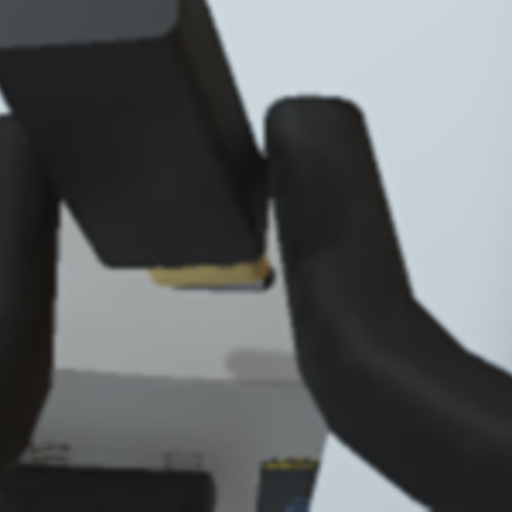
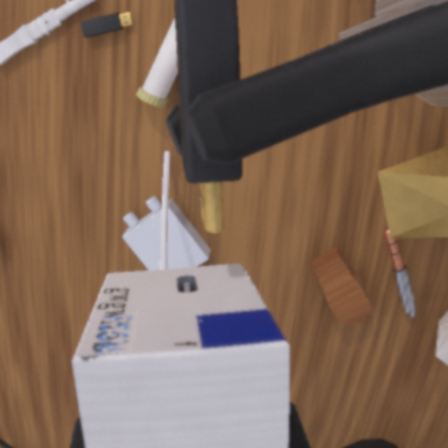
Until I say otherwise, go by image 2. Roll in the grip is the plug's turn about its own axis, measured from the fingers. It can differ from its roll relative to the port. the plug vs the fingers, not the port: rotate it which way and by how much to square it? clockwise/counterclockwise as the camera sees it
counterclockwise, 7.5°
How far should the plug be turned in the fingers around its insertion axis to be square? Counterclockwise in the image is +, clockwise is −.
7.5°
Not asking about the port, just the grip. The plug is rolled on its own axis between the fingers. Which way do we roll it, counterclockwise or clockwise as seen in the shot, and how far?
Counterclockwise, 7.5°
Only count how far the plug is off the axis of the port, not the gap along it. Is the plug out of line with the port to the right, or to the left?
right
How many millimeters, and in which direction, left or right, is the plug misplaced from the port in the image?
4.0 mm, right
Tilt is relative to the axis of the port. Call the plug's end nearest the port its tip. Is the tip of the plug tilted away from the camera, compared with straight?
Yes
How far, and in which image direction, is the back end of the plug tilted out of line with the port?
1.7° to the right
